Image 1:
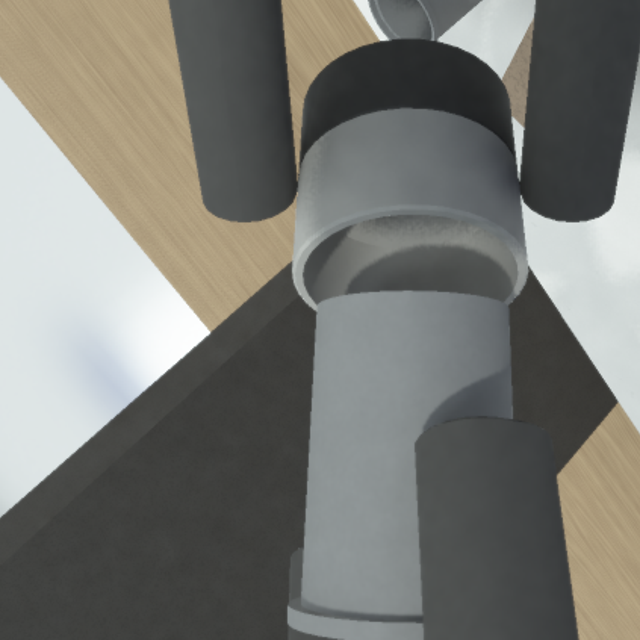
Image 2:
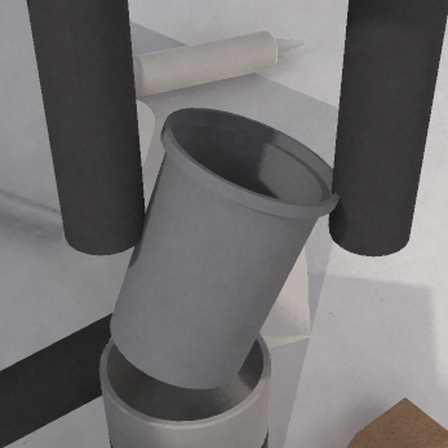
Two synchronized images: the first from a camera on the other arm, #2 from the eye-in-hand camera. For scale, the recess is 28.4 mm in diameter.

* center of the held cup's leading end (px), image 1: [412, 308]
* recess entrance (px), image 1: [410, 279]
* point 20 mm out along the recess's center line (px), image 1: [413, 419]
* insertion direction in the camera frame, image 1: [-0.02, -0.82, 0.57]
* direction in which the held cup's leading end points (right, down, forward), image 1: [0.01, -0.98, 0.22]
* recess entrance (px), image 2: [185, 360]
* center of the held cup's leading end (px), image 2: [177, 340]
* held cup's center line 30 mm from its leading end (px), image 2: [237, 196]
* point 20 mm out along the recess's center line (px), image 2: [180, 274]
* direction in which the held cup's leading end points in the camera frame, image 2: [-0.35, 0.79, 0.50]
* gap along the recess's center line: 5.3 mm
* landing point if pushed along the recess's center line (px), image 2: [178, 361]
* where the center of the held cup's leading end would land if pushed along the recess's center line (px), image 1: [412, 274]

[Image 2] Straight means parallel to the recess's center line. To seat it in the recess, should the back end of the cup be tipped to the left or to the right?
left

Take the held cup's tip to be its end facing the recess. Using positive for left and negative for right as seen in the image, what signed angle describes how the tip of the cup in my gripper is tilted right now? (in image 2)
21.2°

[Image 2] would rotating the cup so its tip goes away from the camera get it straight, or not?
yes

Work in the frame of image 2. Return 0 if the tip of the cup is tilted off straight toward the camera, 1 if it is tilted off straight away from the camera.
0

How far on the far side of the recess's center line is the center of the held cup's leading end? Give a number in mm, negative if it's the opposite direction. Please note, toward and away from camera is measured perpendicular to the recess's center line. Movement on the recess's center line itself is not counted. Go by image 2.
-0.2

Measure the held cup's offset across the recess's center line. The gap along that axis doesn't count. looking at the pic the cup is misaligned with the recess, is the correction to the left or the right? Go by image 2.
to the right

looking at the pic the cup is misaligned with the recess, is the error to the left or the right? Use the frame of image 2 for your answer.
to the left
